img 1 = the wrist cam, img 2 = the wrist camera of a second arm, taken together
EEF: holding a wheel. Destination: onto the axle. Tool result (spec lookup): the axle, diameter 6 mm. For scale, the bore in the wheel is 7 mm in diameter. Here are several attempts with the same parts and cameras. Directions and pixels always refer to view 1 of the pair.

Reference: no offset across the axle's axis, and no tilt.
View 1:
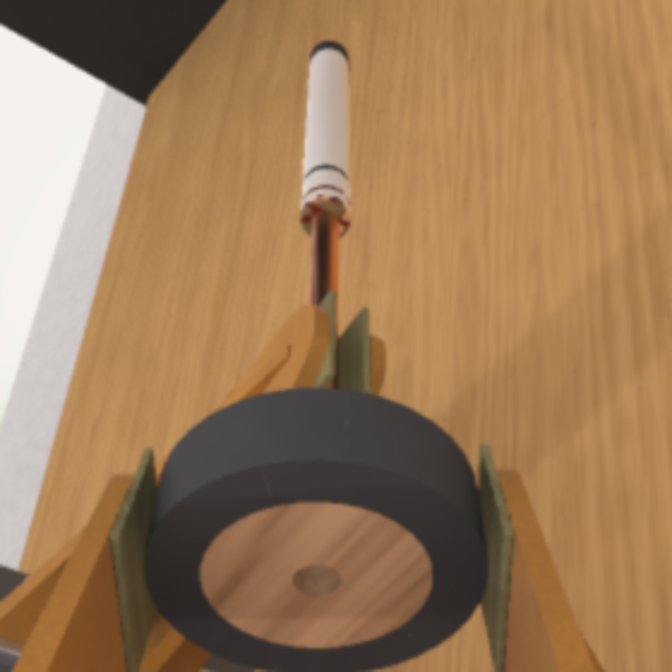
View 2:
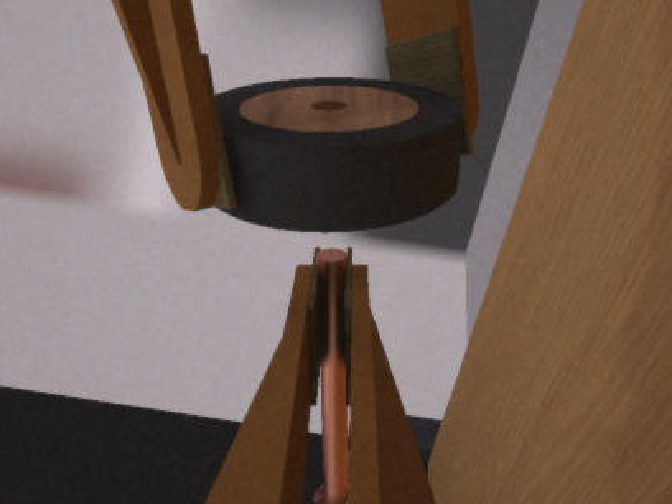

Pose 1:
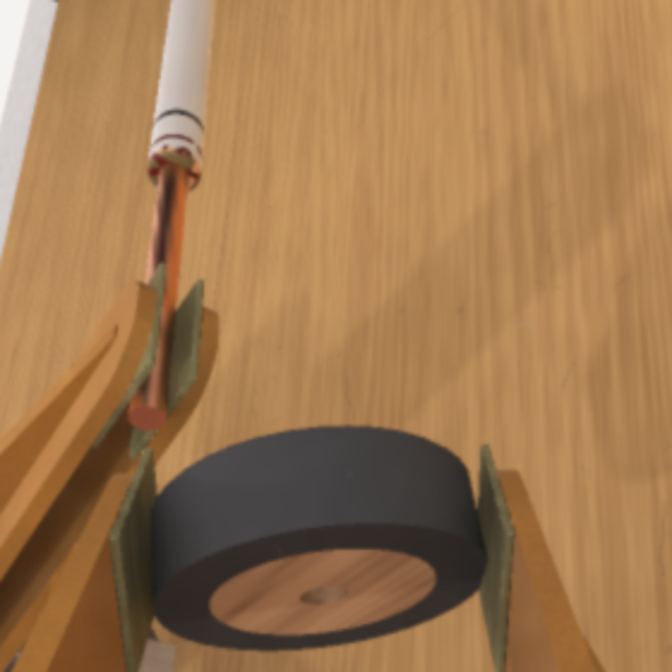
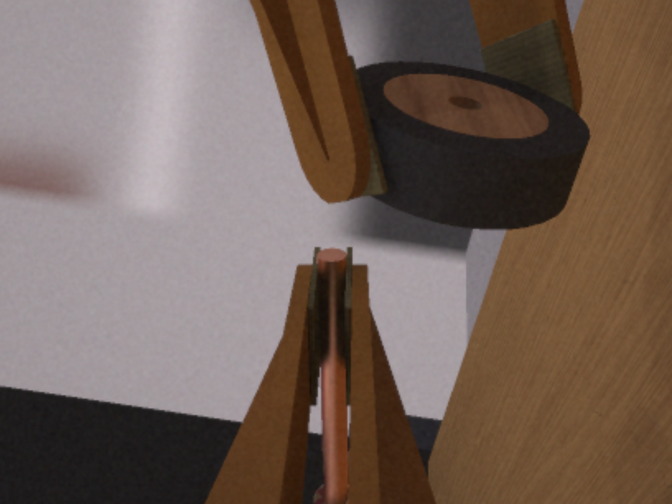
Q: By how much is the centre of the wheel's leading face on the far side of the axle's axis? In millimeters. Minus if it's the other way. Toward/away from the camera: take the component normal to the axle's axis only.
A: +2

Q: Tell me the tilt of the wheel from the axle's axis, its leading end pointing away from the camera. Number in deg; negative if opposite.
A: -10

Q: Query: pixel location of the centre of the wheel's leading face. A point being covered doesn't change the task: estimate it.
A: (312, 504)

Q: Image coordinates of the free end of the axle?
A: (147, 418)

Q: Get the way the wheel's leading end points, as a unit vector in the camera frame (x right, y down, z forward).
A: [-0.13, -0.83, 0.54]

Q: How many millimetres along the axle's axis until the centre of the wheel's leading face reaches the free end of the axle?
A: 15 mm

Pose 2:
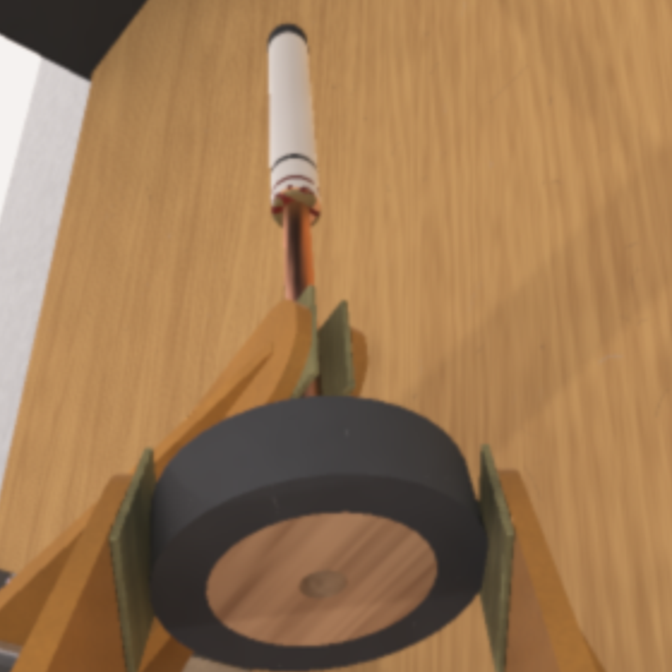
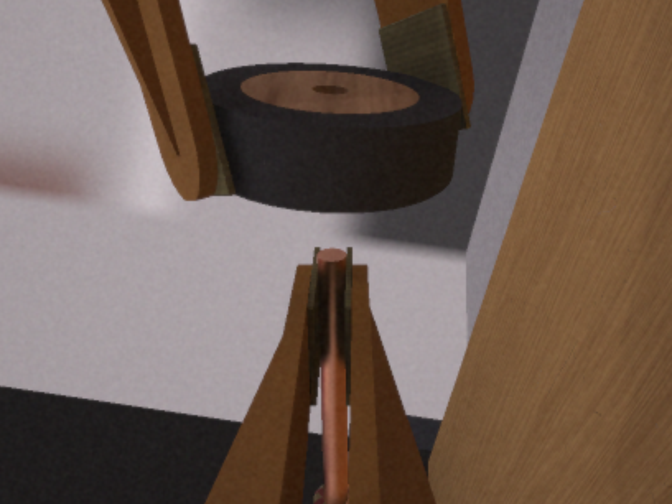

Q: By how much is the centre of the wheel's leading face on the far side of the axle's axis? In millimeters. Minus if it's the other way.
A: -2

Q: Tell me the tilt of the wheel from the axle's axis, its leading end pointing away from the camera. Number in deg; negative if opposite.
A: -2

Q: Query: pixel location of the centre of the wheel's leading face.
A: (312, 503)

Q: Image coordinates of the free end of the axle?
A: (307, 425)

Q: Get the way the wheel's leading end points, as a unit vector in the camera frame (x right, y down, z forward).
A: [-0.13, -0.70, 0.71]

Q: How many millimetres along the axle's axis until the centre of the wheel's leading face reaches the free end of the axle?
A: 19 mm

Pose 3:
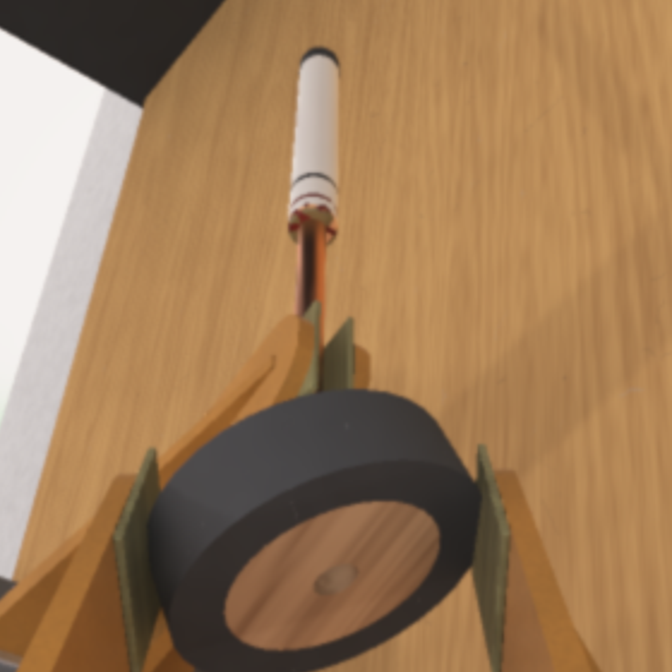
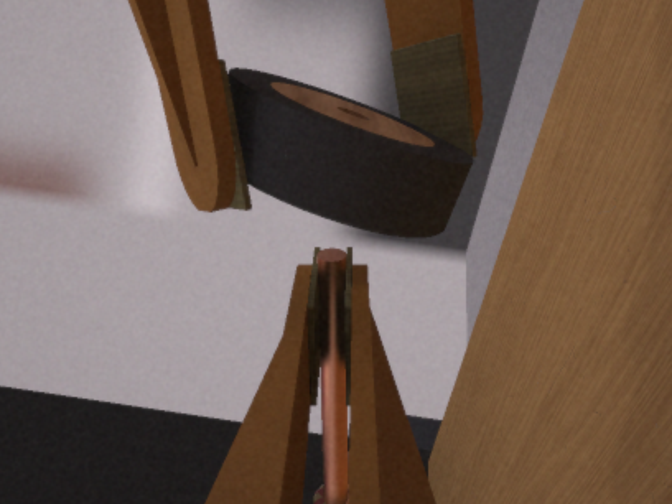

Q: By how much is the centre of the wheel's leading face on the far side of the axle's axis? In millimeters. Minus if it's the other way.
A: -1

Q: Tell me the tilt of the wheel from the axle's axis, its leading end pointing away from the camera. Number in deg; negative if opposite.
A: -3

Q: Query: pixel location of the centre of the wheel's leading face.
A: (301, 503)

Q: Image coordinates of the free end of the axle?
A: (303, 441)

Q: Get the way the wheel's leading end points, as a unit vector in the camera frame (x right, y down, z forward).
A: [-0.37, -0.66, 0.66]

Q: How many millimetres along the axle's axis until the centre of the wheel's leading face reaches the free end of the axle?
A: 15 mm

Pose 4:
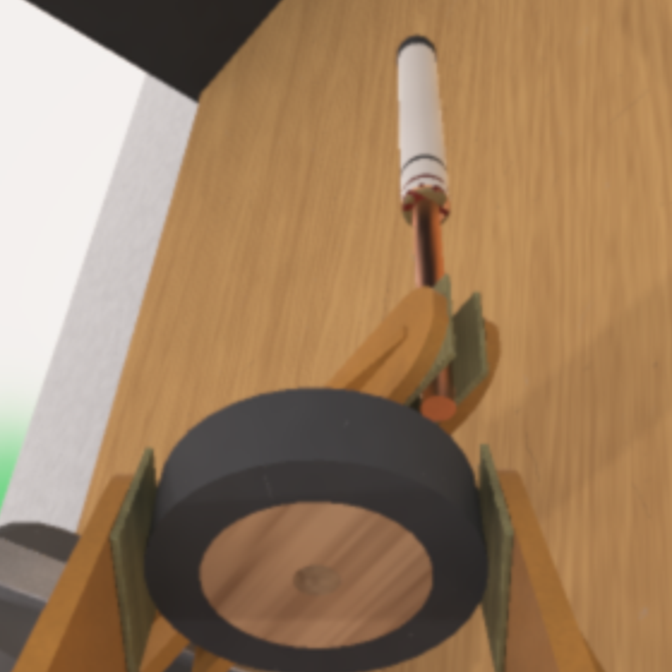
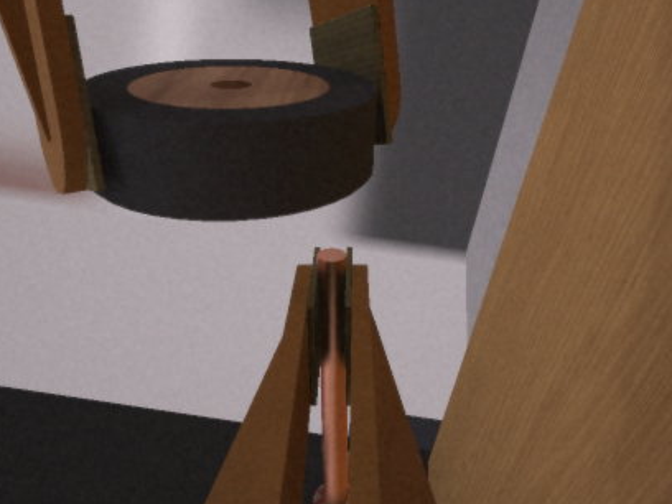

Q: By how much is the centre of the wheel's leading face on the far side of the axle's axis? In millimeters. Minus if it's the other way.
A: -1

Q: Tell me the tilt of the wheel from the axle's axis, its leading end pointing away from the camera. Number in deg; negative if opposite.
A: 0

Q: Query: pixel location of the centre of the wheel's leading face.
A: (318, 503)

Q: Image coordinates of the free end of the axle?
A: (438, 408)

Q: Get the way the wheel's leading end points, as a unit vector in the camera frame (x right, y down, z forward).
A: [-0.01, -0.65, 0.76]

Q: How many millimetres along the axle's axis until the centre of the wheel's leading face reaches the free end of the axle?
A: 22 mm

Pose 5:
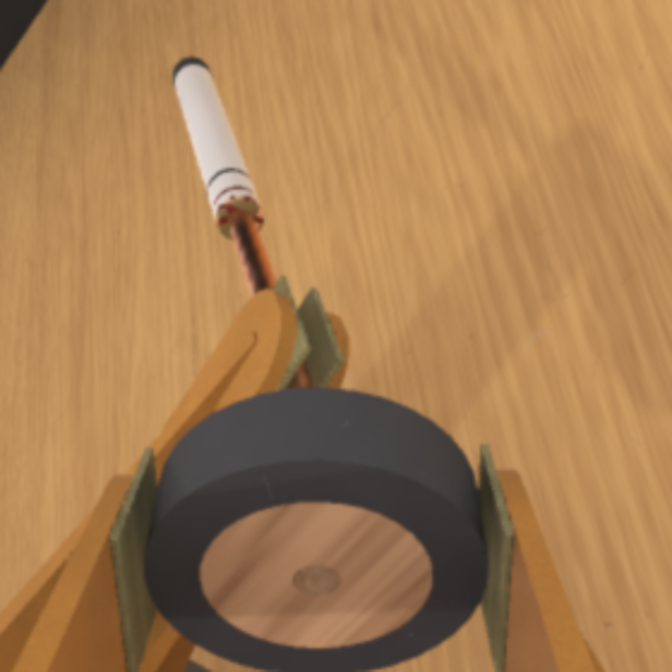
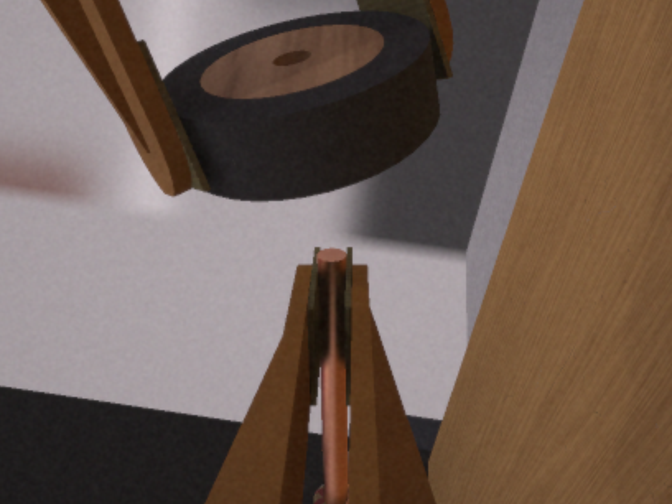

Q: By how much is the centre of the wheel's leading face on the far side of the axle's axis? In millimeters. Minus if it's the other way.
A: -2

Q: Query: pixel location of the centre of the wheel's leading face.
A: (318, 503)

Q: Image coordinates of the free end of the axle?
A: (302, 403)

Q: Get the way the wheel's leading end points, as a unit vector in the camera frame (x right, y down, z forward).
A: [-0.01, -0.65, 0.76]

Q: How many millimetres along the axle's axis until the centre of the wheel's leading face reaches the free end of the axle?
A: 26 mm
